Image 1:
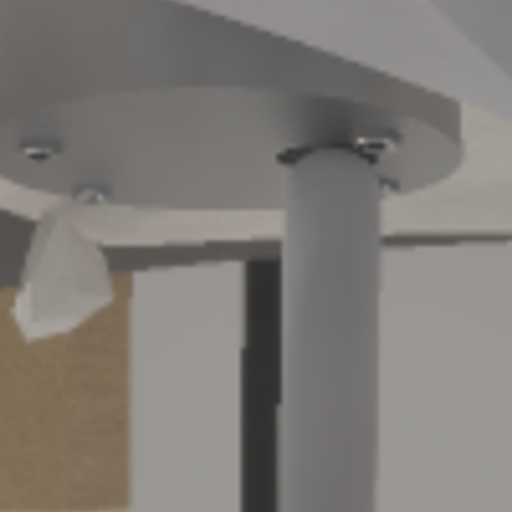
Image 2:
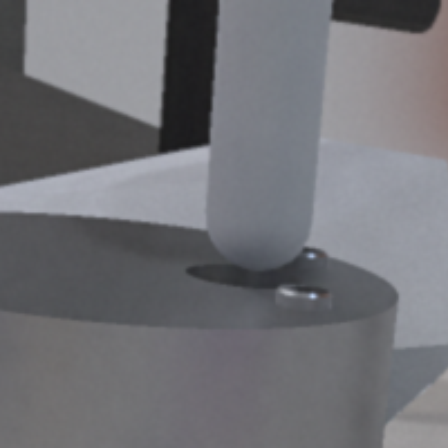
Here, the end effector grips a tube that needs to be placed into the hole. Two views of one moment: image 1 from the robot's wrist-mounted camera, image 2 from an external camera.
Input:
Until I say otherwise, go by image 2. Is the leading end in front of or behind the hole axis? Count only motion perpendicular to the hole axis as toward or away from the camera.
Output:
Behind
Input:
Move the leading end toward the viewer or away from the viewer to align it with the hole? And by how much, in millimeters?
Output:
Toward, 5.1 mm
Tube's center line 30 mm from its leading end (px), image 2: [275, 11]
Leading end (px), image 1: [333, 149]
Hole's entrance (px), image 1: [327, 158]
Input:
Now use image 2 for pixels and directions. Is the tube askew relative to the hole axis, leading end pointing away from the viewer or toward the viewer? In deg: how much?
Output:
0 degrees
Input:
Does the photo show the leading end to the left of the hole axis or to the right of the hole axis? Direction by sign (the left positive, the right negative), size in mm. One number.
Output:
-1.1
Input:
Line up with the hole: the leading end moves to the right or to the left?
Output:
Left
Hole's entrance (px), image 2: [245, 276]
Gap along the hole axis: 0.2 mm
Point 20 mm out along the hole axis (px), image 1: [325, 302]
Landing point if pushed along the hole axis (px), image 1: [333, 148]
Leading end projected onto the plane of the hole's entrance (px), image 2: [254, 269]
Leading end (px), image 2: [255, 268]
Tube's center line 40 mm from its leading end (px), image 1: [328, 452]
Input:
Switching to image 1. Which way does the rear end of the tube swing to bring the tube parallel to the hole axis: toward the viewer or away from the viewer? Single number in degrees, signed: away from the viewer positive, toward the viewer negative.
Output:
0
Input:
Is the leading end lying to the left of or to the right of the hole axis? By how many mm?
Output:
Right, 0.7 mm
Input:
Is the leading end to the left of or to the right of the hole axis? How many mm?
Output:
Right, 0.7 mm
